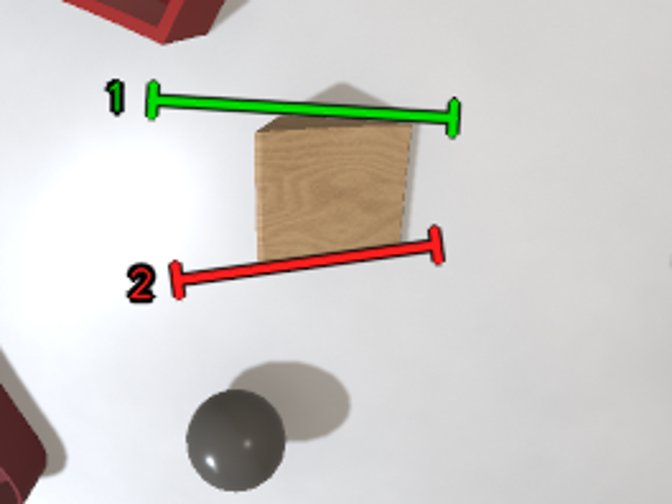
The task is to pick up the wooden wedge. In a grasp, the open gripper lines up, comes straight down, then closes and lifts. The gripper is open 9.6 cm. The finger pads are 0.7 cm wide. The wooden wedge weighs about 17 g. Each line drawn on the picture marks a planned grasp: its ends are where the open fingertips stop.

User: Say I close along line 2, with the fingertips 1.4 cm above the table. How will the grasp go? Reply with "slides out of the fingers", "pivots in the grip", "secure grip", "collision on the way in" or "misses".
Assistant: slides out of the fingers
